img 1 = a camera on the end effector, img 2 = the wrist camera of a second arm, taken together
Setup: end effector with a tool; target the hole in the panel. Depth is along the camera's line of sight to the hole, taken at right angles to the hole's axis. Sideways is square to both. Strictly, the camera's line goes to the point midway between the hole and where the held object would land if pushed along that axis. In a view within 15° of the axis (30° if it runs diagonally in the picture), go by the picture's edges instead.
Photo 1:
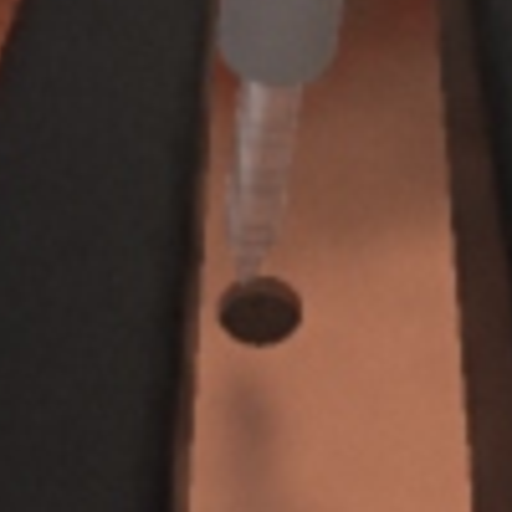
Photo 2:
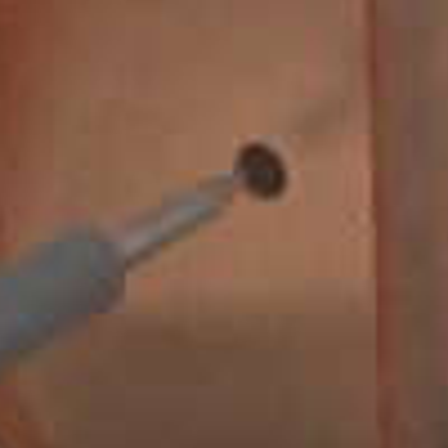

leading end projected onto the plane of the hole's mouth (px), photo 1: (243, 326)
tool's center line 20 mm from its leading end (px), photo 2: (128, 245)
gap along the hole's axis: 5 mm
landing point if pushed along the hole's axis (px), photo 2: (269, 161)
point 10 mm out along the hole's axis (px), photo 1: (262, 221)
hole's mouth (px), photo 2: (260, 171)
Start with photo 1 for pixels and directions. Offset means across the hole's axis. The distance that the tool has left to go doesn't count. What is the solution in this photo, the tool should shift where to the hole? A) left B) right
B
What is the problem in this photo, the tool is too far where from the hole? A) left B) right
A
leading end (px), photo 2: (247, 176)
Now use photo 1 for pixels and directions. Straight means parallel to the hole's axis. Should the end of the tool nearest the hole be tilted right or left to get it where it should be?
right
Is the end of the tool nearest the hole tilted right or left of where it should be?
left
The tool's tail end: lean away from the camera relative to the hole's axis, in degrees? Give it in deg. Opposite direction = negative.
0
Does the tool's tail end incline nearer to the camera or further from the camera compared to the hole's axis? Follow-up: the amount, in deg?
0°
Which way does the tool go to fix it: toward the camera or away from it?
Away from the camera, 1 mm.
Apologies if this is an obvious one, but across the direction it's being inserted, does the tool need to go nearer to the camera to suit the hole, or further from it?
further
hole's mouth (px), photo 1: (259, 310)
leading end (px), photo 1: (244, 285)
